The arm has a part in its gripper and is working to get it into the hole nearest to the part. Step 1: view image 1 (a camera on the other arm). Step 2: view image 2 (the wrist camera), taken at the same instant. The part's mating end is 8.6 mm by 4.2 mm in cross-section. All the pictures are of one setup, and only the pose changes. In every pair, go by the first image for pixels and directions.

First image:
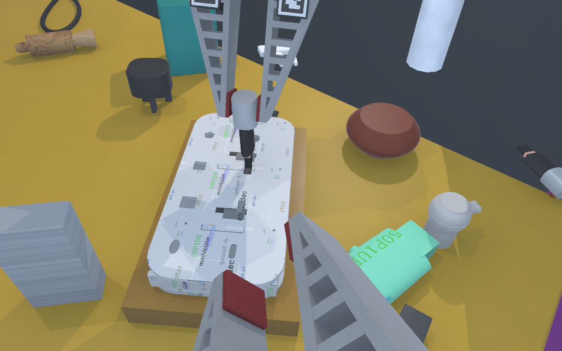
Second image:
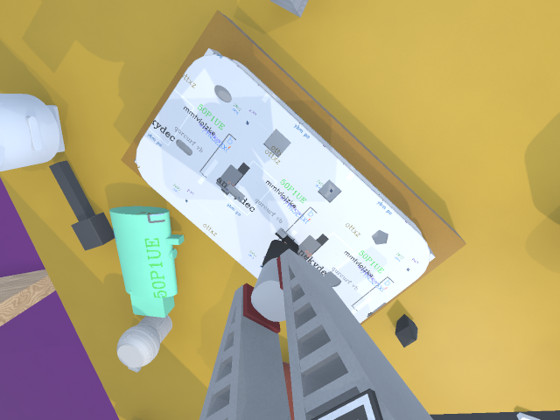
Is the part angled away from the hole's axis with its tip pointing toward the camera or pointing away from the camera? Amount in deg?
2 degrees toward

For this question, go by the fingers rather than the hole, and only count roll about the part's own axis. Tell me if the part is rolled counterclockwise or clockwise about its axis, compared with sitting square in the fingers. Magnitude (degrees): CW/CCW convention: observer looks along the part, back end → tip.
4 degrees counterclockwise

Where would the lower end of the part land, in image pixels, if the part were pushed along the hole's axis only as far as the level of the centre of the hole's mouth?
[248, 165]

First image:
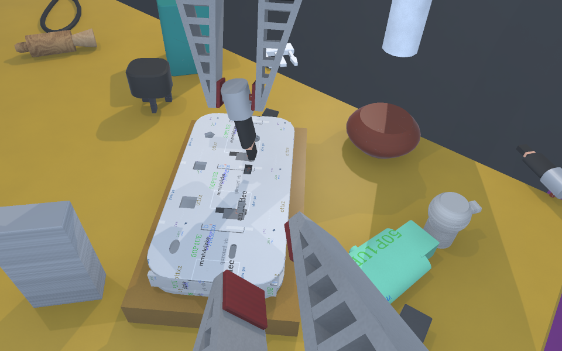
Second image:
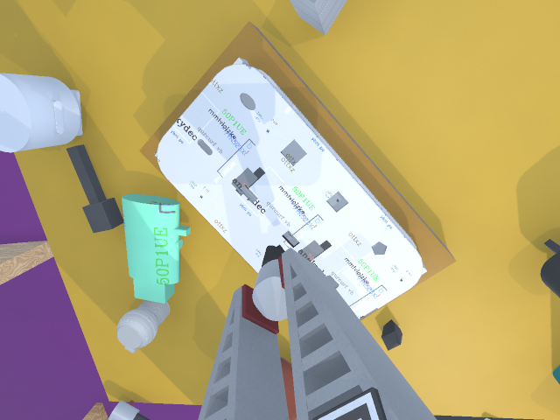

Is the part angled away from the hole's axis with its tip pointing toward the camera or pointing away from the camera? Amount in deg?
2 degrees toward

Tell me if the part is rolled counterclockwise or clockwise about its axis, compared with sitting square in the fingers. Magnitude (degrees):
6 degrees clockwise

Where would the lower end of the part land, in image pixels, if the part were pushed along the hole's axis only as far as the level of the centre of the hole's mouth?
[253, 169]
